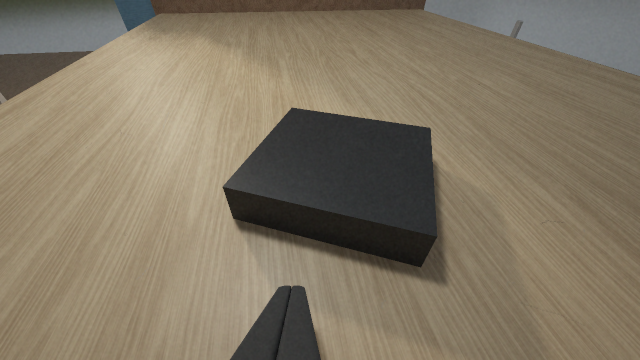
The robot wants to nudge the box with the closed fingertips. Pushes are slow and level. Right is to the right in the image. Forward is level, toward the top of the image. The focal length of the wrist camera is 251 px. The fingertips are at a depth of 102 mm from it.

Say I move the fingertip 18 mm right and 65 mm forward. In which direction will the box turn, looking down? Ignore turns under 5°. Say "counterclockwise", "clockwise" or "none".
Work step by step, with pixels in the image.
The push goes from [291, 290] to [330, 183].
In the image, it goes mostly up.
The center of mass is at [341, 168]. Projected to the push's height, it's at [342, 161].
The push's line passes through the center of mass.
Pushing up, through the center of mass, slides it with almost no turn.
Answer: none

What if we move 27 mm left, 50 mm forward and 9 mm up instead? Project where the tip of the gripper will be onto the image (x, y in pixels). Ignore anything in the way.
[248, 189]
